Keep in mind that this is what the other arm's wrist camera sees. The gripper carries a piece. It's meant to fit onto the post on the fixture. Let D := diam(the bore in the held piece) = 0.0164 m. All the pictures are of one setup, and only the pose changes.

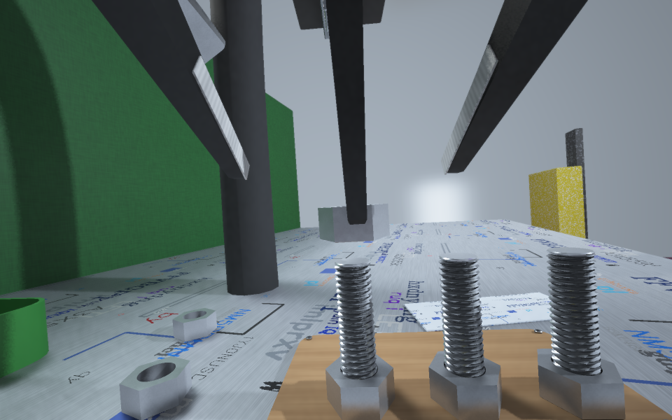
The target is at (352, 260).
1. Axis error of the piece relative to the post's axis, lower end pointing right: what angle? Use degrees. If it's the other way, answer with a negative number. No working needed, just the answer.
0

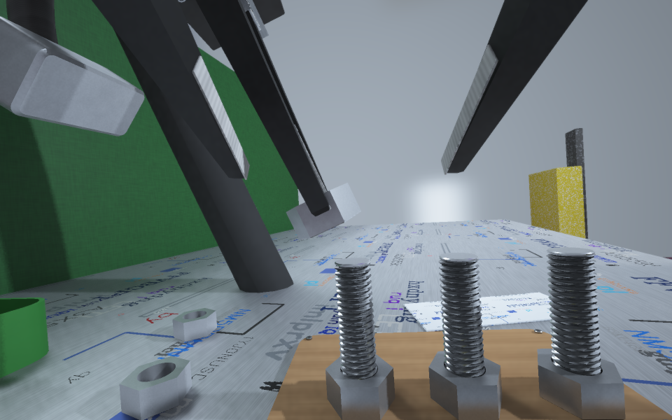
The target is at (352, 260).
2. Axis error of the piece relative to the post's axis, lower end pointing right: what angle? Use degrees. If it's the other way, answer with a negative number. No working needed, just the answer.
22

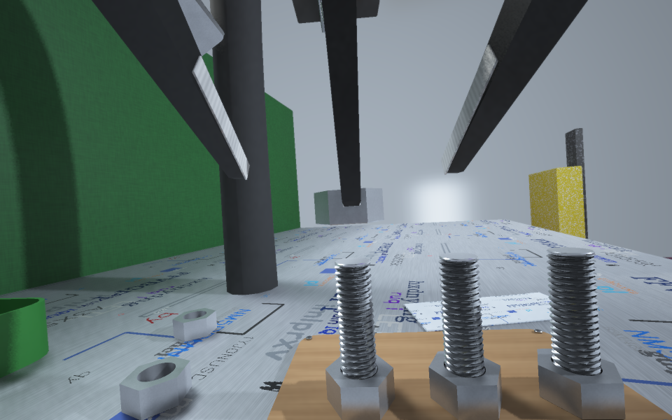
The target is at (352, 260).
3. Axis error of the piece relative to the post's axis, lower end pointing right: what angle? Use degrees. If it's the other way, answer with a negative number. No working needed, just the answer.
0

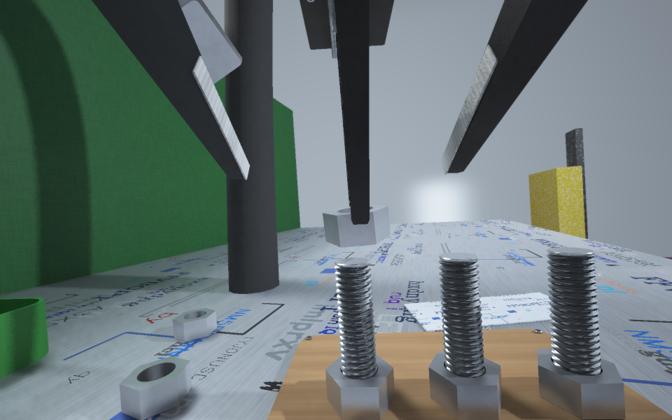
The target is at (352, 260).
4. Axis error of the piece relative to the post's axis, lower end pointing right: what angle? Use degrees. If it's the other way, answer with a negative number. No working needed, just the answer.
3

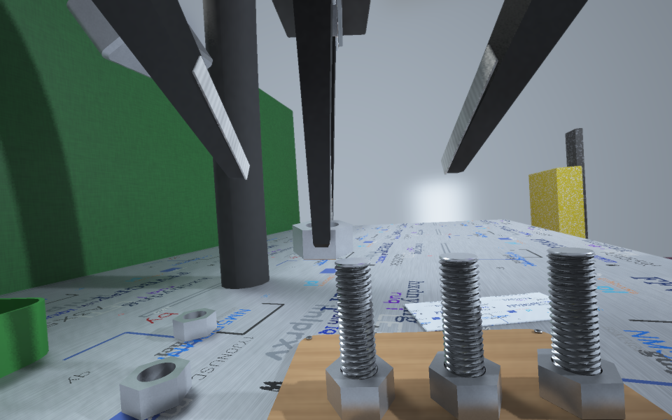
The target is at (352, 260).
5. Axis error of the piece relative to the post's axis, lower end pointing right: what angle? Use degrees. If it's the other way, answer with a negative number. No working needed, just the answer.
-2

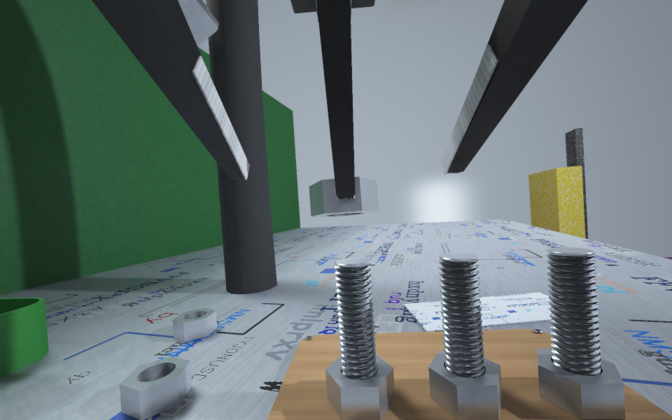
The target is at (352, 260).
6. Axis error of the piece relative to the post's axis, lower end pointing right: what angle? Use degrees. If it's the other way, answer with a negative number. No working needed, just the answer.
1

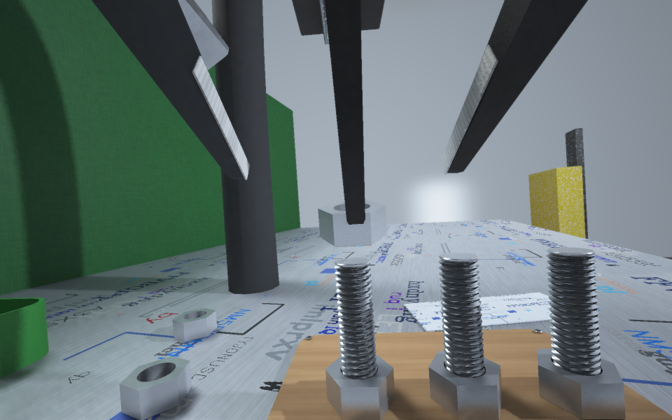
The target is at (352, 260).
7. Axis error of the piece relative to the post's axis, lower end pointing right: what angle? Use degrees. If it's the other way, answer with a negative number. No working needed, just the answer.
-1

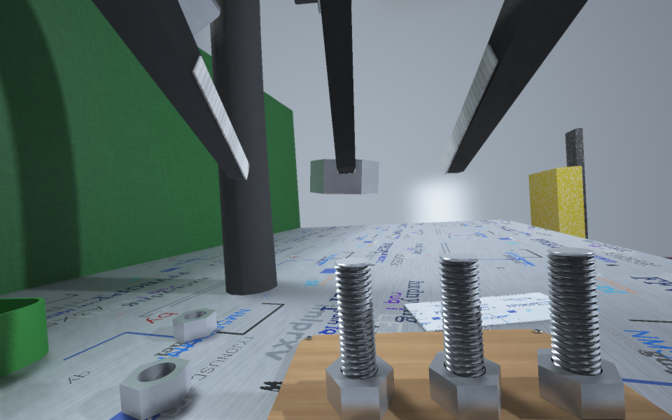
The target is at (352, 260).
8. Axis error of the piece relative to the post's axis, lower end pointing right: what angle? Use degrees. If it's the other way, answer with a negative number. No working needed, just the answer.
-5
